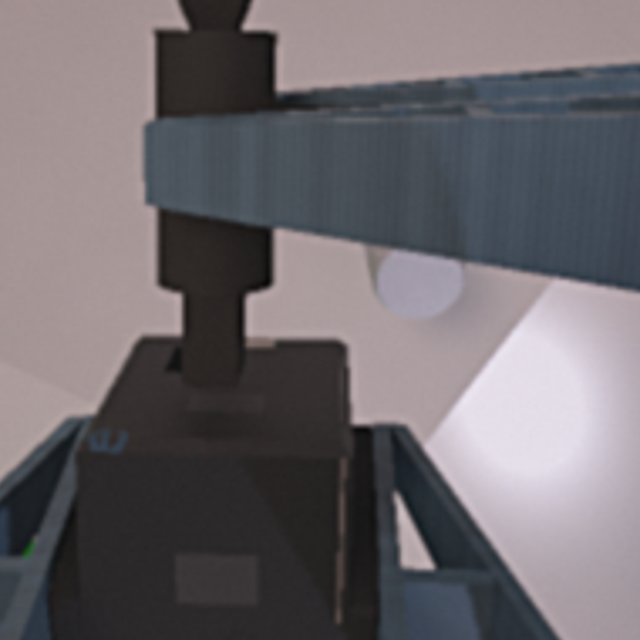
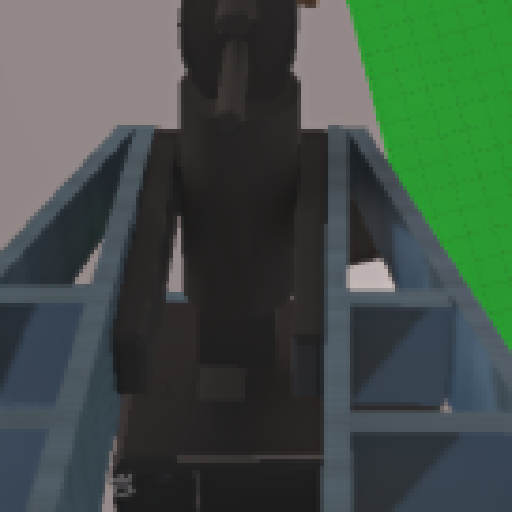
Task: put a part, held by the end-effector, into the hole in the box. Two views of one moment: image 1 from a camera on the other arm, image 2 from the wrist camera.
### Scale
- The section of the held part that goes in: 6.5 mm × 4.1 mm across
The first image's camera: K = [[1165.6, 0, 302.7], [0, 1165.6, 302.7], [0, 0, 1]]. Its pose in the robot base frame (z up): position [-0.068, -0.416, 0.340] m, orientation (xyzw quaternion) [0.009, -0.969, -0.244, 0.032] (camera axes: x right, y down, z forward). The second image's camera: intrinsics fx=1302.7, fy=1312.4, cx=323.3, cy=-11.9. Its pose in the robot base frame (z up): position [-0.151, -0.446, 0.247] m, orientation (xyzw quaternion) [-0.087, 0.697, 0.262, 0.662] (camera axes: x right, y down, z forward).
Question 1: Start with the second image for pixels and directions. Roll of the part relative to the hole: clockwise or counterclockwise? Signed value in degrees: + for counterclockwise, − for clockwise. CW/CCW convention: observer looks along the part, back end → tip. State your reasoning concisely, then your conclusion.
Across its tip, its midline runs from x=200, y=348 to x=277, y=351
Matched to the hole, that would run from x=200, y=349 to x=277, y=350
So it's rolled about 2° clockwise
=> -2
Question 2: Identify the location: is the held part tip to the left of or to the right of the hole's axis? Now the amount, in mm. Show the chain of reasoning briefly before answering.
Tip at x=238, y=350, hole at x=345, y=344
Gap along the axis ≈ 1.7 mm
Pushed straight in, it lands at x=239, y=365
Its miss has a component of 106.2 px left
Scale that way ≈ 11.62 px/mm
Offset = 106.2 / 11.62 = 9.1 mm
=> left, 9.1 mm
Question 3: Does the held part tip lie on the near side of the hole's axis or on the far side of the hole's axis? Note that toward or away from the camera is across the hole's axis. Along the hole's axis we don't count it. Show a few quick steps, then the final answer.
The second image: tip at x=238, y=350, hole at x=345, y=344
The first image: tip at x=215, y=375, hole at x=198, y=359
Let g be the gap along the axis, d the offset away from the second image's camera, and s the offset to the right in the second image
s ≈ -9.1 mm
In the second image it looks -0.6 mm out along the axis: 0.73 g + 0.68 d + 0.04 s = -0.6
In the first image it looks 1.3 mm across the axis (right is positive): -0.99 d + 0.1 s = 1.3
Solving: g = 1.8 mm, d = -2.2 mm
=> near side
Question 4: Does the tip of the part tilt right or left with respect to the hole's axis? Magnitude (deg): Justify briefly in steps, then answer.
Tip at x=238, y=350
30 mm back along its center line: x=240, y=41
If it were straight, that would be at x=226, y=41
The difference has a component of 13.5 px right
At about 13.57 px/mm, that's 13.5 / 13.57 = 1.0 mm
Its back end leans asin(1.0 / 30) = 2° that way, so its tip points left
=> left, 2°
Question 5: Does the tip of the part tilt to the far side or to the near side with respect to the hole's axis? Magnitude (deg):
0°
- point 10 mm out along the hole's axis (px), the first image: x=198, y=245
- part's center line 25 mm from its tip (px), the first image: x=215, y=44
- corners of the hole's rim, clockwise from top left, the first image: x=175, y=346, x=231, y=347, x=224, y=374, x=163, y=372
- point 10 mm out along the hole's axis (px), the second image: x=346, y=253
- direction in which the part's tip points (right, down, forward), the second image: [-0.03, 0.88, 0.47]
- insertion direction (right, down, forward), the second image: [0.00, 0.88, 0.47]
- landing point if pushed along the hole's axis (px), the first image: x=215, y=396
